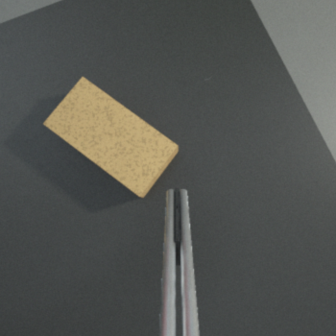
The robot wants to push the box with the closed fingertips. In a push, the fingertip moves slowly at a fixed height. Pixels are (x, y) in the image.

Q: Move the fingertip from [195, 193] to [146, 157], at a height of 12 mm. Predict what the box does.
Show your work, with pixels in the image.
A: In the image, it goes mostly left.
The center of mass is at [113, 138].
The push's line passes through the center of mass.
Pushing left, through the center of mass, slides it with almost no turn.
Answer: It slides along with almost no turn.
